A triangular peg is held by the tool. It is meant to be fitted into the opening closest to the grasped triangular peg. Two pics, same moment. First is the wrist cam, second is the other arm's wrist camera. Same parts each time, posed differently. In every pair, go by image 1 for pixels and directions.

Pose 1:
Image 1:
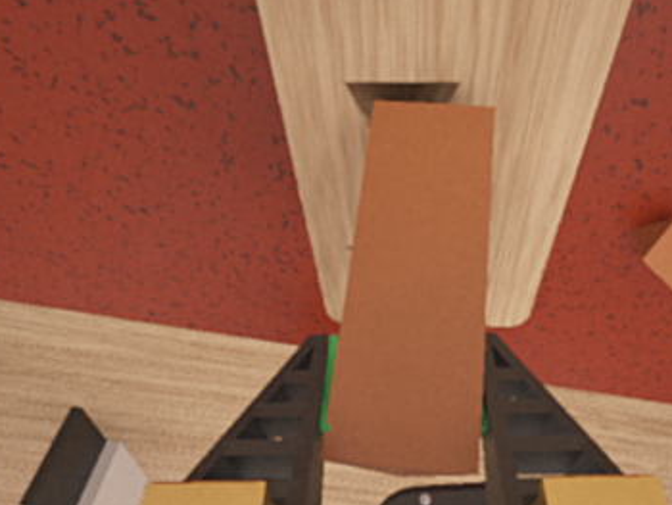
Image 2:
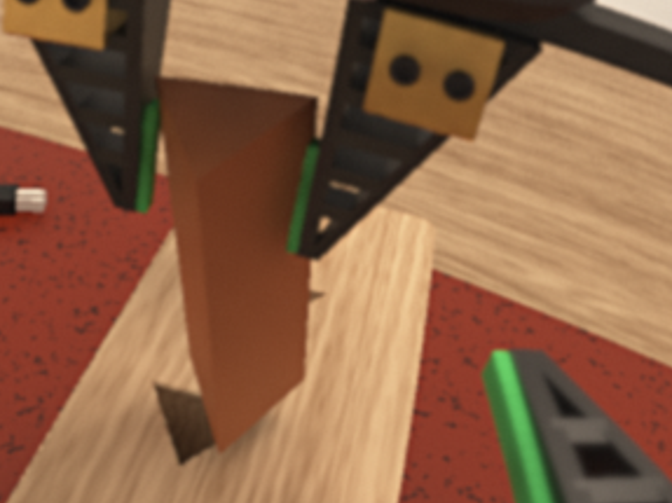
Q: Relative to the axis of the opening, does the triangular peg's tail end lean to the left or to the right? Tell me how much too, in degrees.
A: 3 deg left
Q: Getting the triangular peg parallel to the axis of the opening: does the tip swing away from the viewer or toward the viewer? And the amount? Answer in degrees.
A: 18 deg away
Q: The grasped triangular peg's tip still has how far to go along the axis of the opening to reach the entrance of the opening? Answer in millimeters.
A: 8.5 mm

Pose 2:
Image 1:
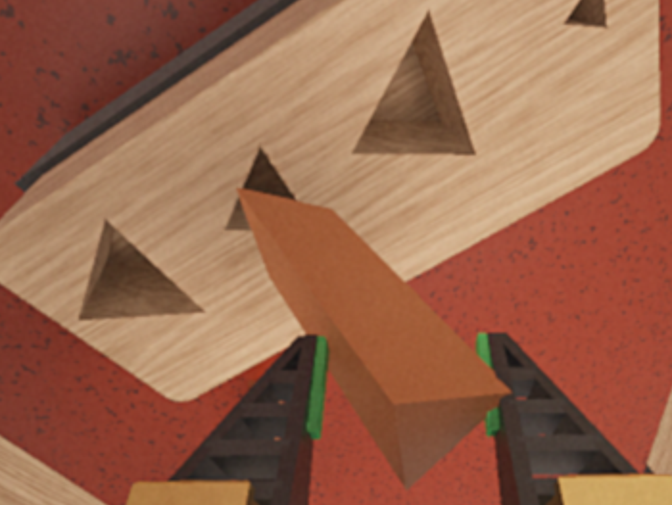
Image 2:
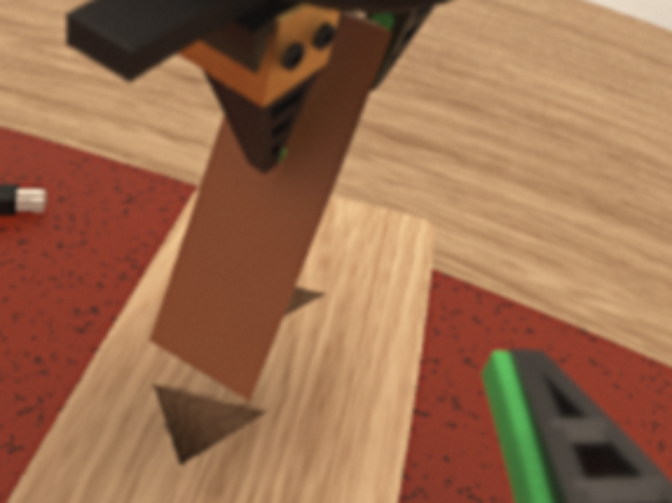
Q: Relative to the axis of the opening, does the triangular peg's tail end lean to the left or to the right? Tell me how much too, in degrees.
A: 17 deg right
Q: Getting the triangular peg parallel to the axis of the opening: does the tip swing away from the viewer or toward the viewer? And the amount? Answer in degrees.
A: 0 deg
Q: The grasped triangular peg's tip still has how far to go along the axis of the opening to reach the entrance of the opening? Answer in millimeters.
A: 15.0 mm
